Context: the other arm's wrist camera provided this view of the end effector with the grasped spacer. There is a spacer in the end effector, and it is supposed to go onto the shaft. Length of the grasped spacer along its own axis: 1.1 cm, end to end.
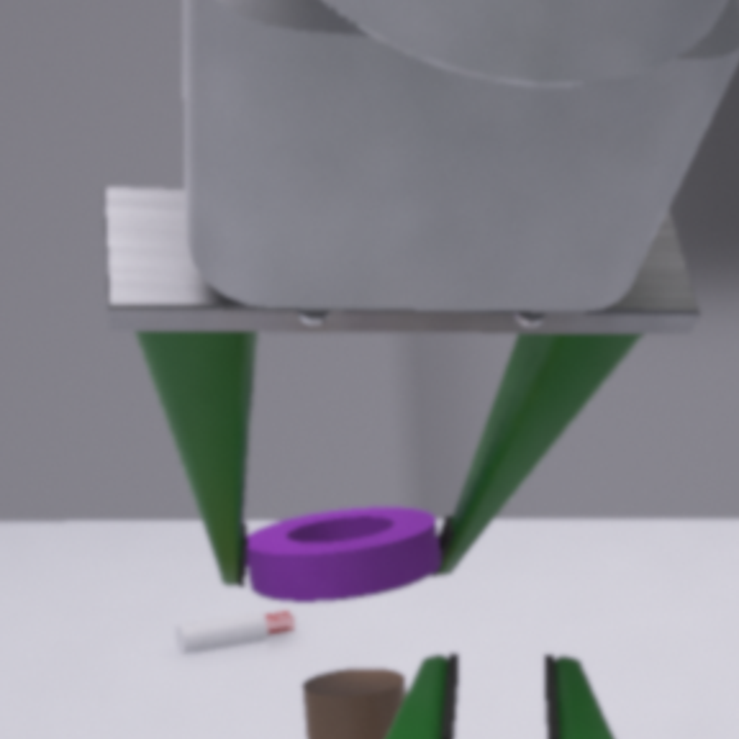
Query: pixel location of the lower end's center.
(346,574)

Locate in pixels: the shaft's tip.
(353,681)

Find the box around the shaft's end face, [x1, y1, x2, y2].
[302, 667, 405, 696]

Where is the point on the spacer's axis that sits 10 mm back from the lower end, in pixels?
(340,532)

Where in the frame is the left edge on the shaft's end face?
(301,685)

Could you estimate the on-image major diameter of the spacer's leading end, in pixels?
191

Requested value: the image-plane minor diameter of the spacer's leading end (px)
48

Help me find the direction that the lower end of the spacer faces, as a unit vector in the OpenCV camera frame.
[0.09, 0.95, 0.29]

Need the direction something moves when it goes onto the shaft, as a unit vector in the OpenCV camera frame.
[0.04, 0.98, 0.21]

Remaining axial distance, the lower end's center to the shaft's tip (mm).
26 mm

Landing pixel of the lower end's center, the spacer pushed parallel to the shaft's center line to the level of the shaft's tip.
(354,681)

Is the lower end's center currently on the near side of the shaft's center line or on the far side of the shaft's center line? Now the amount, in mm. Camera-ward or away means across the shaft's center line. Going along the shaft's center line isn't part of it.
Can't tell exactly from this view: probably between 6 mm to the near side and 4 mm to the far side. A closer look or another angle would help.

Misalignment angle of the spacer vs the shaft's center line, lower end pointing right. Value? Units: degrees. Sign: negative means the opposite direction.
3

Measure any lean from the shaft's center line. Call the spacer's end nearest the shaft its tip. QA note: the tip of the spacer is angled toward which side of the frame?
Right

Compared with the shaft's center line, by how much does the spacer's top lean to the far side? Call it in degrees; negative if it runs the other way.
-4

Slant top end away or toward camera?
away
